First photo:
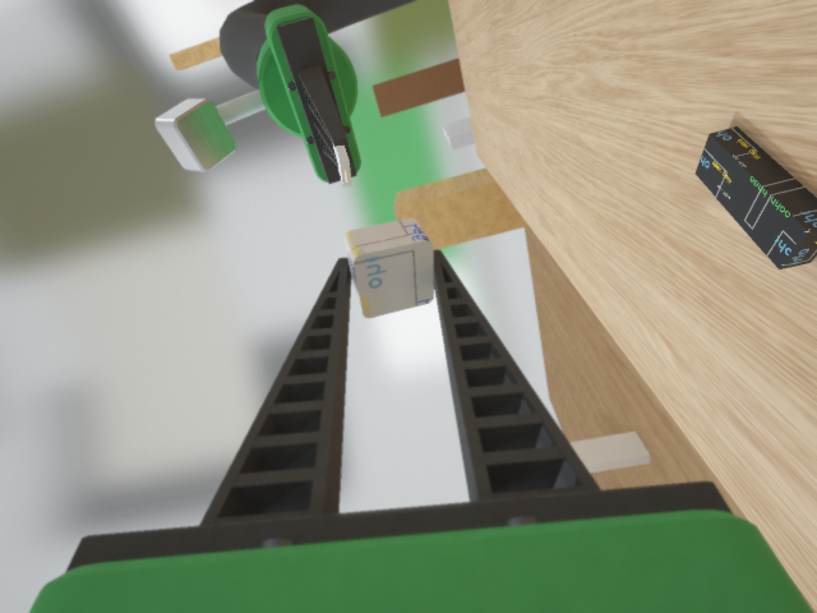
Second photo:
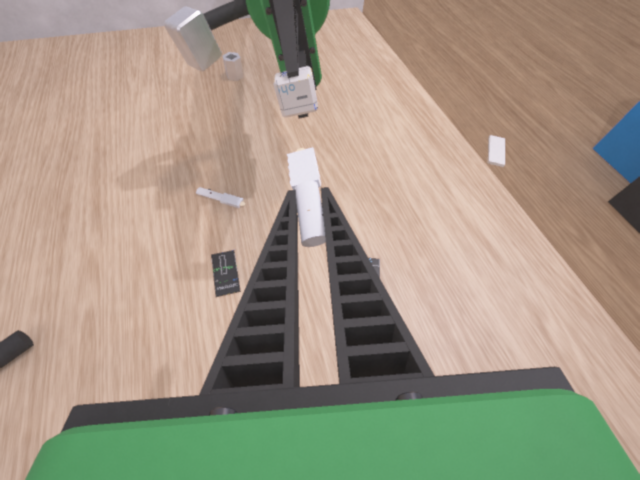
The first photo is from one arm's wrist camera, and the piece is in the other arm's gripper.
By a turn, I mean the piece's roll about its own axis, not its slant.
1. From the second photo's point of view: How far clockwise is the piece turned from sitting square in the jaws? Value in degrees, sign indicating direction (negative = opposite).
-9.3

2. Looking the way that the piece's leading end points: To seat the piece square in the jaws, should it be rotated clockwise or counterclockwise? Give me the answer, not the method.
clockwise

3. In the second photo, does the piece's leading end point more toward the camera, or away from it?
away

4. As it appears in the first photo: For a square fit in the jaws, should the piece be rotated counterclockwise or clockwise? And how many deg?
9.3 degrees counterclockwise
